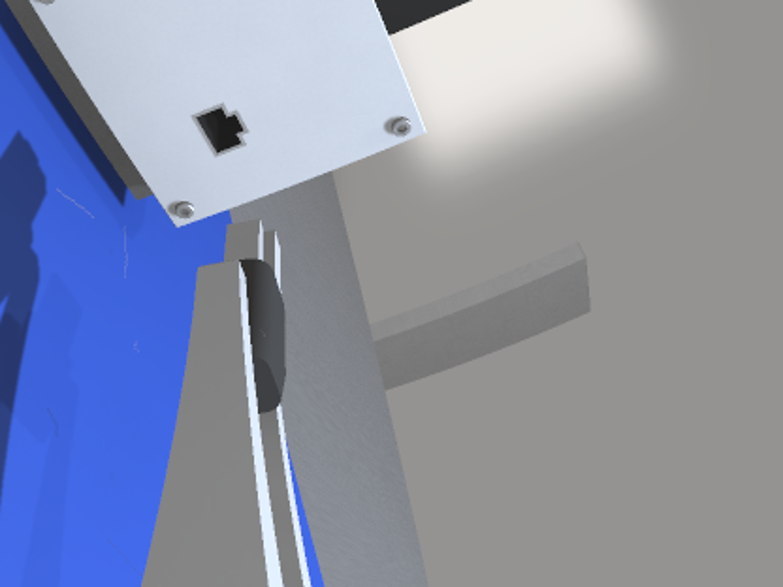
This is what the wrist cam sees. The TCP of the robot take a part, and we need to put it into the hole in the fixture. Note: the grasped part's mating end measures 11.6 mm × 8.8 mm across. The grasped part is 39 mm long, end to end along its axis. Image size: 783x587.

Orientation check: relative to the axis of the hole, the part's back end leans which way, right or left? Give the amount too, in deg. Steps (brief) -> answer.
Tip at [250, 243]
10 mm back along its center line: [249, 274]
If it were straight, that would be at [252, 278]
The difference has a component of 2.8 px left
At about 5.29 px/mm, that's 2.8 / 5.29 = 0.5 mm
Its back end leans asin(0.5 / 10) = 3° that way, so its tip points right
So: Left, 3°

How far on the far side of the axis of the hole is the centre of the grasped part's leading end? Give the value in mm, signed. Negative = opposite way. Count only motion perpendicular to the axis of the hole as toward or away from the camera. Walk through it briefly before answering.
Tip at [250, 243], hole at [219, 130]
Gap along the axis ≈ 43.2 mm
Pushed straight in, it lands at [245, 126]
Its miss has a component of 3.7 px toward the camera
Scale that way ≈ 3.32 px/mm
Offset = 3.7 / 3.32 = 1.1 mm
So: -1.1

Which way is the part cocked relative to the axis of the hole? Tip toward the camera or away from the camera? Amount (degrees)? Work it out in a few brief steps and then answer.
If it were straight, the part would be seen about 43° from end-on
It's seen about 37° from end-on
Its back end leans 43 - 37 = 6° toward the camera, so its tip points away from the camera
So: Away, 6°

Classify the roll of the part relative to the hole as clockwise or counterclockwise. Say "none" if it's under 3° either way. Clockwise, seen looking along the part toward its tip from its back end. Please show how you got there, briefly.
Across its tip, its midline runs from [229, 247] to [272, 239]
Matched to the hole, that would run from [230, 250] to [270, 236]
So it's rolled about 10° clockwise
So: Clockwise

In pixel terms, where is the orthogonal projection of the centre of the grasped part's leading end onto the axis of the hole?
[217, 248]
